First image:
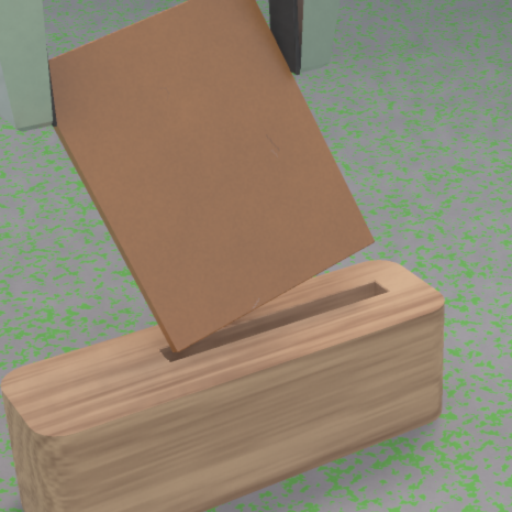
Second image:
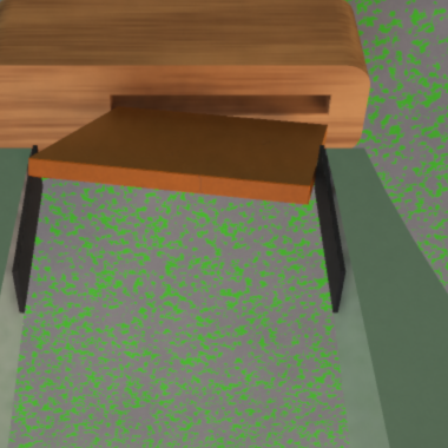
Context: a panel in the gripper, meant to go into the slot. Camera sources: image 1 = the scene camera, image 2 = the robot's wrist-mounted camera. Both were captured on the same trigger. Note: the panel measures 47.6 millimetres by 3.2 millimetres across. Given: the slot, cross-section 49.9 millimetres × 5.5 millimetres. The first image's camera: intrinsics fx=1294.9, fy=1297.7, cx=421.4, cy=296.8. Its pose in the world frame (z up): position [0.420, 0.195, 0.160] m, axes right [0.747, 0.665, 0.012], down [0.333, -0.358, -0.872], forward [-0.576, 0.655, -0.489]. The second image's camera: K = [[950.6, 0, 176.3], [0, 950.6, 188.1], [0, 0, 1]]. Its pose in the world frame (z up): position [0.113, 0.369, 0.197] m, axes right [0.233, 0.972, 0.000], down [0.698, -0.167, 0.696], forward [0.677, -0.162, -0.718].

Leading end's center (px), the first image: (277, 295)
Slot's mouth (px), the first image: (278, 318)
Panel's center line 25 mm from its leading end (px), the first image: (220, 182)
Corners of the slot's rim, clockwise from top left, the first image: (158, 348), (374, 280), (388, 291), (170, 361)
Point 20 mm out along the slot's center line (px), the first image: (274, 229)
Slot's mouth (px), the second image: (220, 105)
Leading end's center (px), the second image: (220, 122)
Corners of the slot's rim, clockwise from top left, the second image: (110, 95), (330, 95), (327, 114), (111, 114)
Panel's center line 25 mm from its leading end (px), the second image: (200, 142)
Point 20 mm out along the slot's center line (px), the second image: (223, 164)
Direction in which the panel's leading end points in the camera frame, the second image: [0.20, -0.23, 0.95]
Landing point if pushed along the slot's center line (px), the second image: (219, 106)
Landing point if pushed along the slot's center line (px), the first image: (279, 319)
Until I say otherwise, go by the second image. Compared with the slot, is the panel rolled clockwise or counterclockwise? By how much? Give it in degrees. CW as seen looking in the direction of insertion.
0.0°
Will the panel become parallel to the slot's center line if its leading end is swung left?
Yes
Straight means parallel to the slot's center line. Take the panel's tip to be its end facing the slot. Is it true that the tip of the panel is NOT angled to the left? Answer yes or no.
yes
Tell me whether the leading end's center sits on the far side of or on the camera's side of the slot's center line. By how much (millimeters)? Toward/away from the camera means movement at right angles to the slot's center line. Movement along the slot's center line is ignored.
0 mm
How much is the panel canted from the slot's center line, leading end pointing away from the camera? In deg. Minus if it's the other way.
31.1
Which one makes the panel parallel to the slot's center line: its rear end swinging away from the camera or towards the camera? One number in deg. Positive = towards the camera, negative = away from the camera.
-31.1
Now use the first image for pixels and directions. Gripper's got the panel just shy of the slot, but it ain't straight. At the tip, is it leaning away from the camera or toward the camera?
Toward
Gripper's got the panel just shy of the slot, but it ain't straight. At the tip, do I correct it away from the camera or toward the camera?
Away
